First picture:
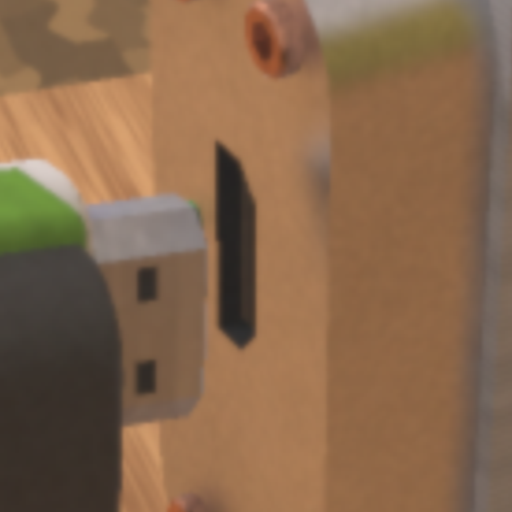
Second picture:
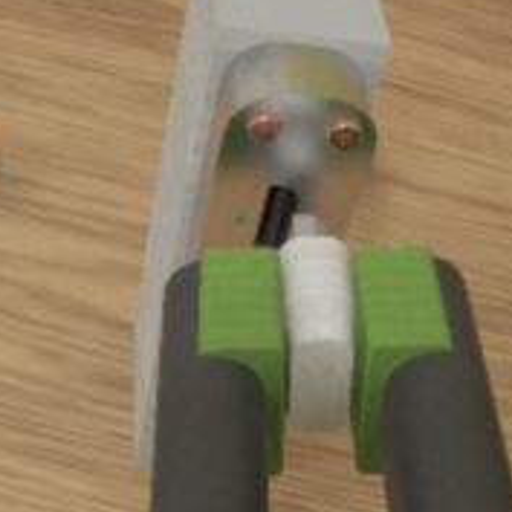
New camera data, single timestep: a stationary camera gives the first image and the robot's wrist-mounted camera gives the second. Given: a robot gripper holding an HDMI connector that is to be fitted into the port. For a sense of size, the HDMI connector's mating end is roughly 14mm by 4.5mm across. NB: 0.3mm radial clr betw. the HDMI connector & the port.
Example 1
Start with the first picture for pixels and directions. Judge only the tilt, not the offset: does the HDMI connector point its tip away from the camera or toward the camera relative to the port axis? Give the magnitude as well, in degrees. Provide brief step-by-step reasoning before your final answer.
Tip at (191, 310)
10 mm back along its center line: (47, 331)
If it were straight, that would be at (51, 356)
The difference has a component of 1.6 px toward the camera
At about 6.07 px/mm, that's 1.6 / 6.07 = 0.3 mm
Its back end leans asin(0.3 / 10) = 2° that way, so its tip points away from the camera
Answer: 2° away
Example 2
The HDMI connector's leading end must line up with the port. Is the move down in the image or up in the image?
Up
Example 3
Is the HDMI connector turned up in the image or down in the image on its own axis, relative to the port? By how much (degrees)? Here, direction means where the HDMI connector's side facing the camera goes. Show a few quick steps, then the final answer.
Across its tip, its midline runs from (188, 413) to (194, 203)
Matched to the port, that would run from (179, 404) to (203, 212)
So it's rolled about 11° up in the image
Answer: 11° up
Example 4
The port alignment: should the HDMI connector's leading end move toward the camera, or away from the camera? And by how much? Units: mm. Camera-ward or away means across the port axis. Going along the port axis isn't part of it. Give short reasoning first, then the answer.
The first picture: tip at (191, 310), port at (235, 253)
The second picture: tip at (308, 251), port at (276, 221)
Let g be the gap along the axis, d the offset away from the first picture's camera, and s the offset downward in the first picture
s ≈ 2.6 mm
In the first picture it looks 3.8 mm out along the axis: 0.9 g + 0.43 d = 3.8
In the second picture it looks 4.1 mm across the axis (right is positive): -0.93 d + 0.37 s = 4.1
Solving: g = 5.8 mm, d = -3.4 mm
Answer: 3.4 mm away
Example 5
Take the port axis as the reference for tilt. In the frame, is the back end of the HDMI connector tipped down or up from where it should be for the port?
up
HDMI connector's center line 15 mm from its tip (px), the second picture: (314, 322)
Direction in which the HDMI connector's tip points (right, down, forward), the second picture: [-0.03, -0.63, 0.78]
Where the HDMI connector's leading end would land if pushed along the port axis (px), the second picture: (304, 223)
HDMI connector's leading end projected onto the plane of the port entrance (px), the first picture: (270, 284)
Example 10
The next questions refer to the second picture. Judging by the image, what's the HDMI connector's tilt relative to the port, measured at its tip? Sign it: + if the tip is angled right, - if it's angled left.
2°
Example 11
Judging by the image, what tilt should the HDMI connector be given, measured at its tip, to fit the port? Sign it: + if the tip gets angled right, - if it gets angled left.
-2°
